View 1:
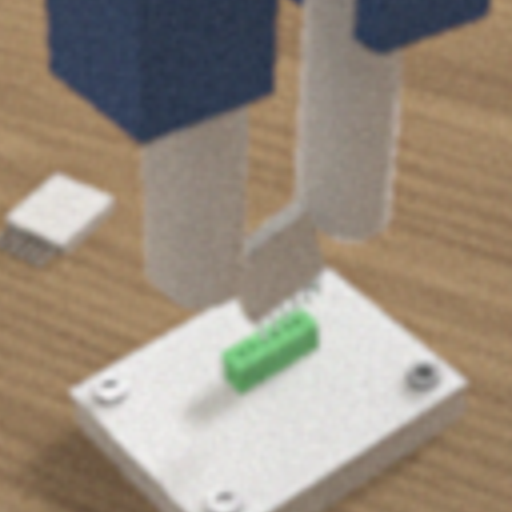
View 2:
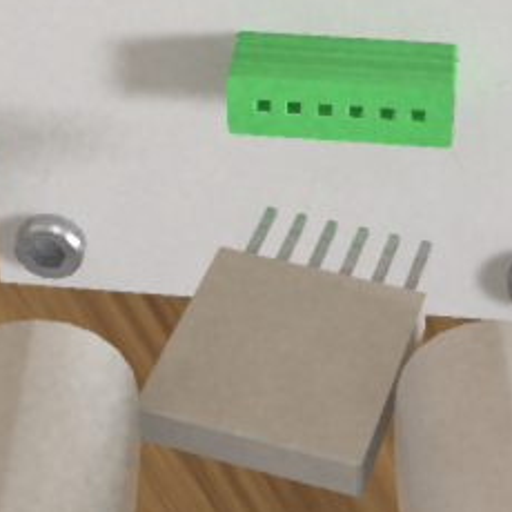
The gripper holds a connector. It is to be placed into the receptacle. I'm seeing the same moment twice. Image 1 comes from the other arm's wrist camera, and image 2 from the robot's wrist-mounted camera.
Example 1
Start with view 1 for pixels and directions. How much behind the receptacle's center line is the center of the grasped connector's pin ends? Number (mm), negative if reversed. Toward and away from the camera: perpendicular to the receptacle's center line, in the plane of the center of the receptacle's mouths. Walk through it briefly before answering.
View 1: tip at [291, 315], receptacle at [269, 337]
View 2: tip at [348, 227], receptacle at [339, 112]
Let g be the gap along the axis, d the offset away from view 1's camera, and s the offset to the right in view 1
s ≈ 4.2 mm
In view 1 it looks 3.4 mm out along the axis: 0.7 g + 0.71 d - 0.01 s = 3.4
In view 2 it looks 8.9 mm out along the axis: 0.58 g - 0.71 d + 0.41 s = 8.9
Solving: g = 8.3 mm, d = -3.3 mm
Answer: -3.3
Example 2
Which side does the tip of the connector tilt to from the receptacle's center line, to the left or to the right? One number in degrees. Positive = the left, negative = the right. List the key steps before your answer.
Tip at [291, 315]
20 mm back along its center line: [269, 247]
If it were straight, that would be at [286, 231]
The difference has a component of 18.1 px to the left
At about 6.0 px/mm, that's 18.1 / 6.0 = 3.0 mm
Its back end leans asin(3.0 / 20) = 9° that way, so its tip points to the right
Answer: -9
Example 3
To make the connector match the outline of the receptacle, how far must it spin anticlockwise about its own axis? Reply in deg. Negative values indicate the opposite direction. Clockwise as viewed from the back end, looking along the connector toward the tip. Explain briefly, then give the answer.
Across its tip, its midline runs from [262, 339] to [320, 293]
Matched to the receptacle, that would run from [262, 339] to [320, 293]
So it's rolled about 0°
Answer: 0
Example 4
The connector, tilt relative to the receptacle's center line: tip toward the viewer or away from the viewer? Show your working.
Tip at [291, 315]
20 mm back along its center line: [269, 247]
If it were straight, that would be at [286, 231]
The difference has a component of 12.7 px toward the viewer
At about 4.0 px/mm, that's 12.7 / 4.0 = 3.2 mm
Its back end leans asin(3.2 / 20) = 9° that way, so its tip points away from the viewer
Answer: away
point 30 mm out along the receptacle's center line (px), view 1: [260, 212]
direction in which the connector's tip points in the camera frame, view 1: [0.14, 0.53, 0.83]
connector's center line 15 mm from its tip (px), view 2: [288, 359]
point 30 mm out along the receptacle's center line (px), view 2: [303, 370]
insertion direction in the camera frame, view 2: [0.12, -0.51, 0.85]
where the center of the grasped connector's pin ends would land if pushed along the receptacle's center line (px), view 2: [355, 164]
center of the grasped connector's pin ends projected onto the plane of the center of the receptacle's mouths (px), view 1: [293, 348]
